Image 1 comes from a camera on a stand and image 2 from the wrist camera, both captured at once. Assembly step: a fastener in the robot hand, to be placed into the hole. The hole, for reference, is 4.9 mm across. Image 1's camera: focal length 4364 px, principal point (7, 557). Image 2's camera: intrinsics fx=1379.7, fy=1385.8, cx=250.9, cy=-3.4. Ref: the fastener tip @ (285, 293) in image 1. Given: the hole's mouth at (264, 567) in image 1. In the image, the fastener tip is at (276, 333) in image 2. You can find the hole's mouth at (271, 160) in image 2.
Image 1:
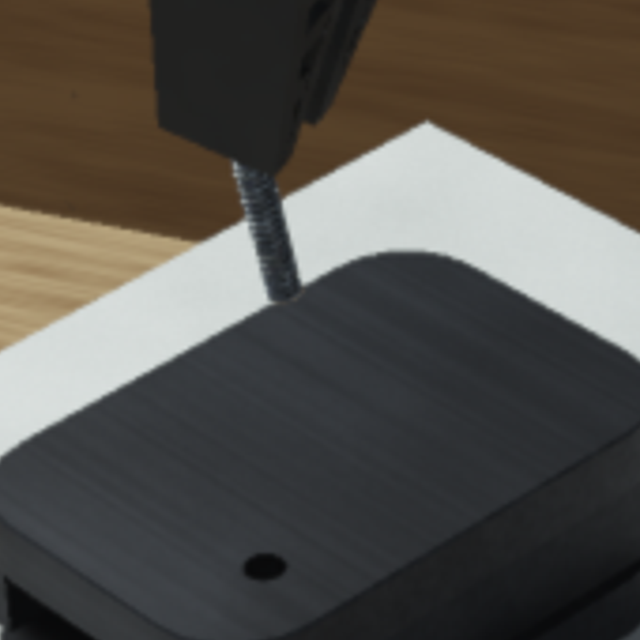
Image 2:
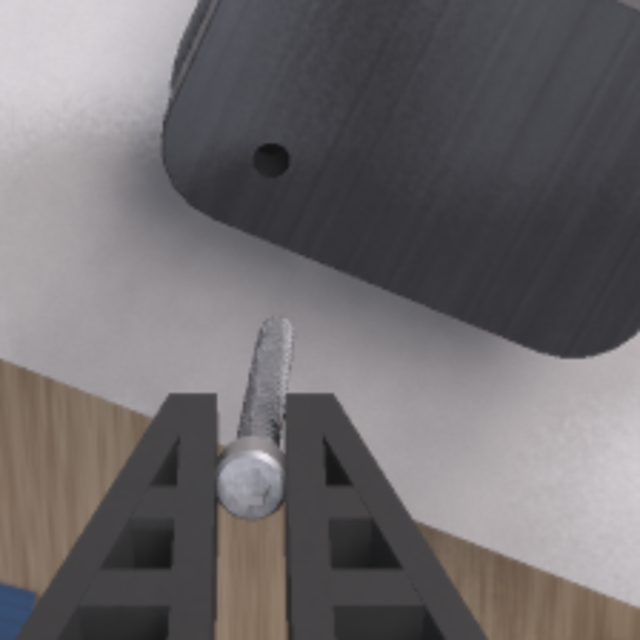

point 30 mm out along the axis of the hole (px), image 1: (250, 339)
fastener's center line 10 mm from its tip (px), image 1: (264, 214)
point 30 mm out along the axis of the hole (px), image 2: (273, 268)
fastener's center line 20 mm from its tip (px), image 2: (262, 418)
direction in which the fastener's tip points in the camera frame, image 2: [0.09, -0.15, 0.99]
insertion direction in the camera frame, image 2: [0.00, -0.28, 0.96]
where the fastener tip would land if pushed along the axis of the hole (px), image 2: (273, 190)
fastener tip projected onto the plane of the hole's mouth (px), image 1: (301, 574)
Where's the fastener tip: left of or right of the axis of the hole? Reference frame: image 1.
right
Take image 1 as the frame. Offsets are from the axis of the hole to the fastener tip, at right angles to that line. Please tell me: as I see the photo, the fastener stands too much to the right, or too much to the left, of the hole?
Too much to the right
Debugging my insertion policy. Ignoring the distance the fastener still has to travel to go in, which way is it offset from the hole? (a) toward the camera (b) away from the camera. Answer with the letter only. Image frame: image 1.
a
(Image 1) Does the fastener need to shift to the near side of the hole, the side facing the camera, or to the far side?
far
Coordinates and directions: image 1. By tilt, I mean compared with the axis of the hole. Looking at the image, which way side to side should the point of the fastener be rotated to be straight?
Left
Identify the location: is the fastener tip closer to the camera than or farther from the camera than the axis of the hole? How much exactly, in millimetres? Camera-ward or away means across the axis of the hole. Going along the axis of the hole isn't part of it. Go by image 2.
4.2 mm farther
